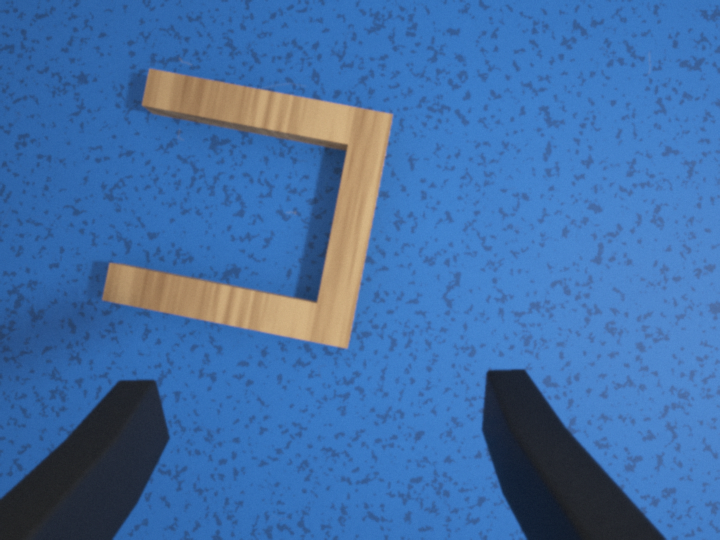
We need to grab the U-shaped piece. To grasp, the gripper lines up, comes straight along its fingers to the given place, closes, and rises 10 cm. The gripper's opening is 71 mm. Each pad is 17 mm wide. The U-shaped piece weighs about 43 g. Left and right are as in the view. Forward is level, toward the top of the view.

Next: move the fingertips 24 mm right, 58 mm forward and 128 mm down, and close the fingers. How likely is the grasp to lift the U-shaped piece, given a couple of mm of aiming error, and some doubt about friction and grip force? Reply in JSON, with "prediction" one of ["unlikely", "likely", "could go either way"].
{"prediction": "likely"}
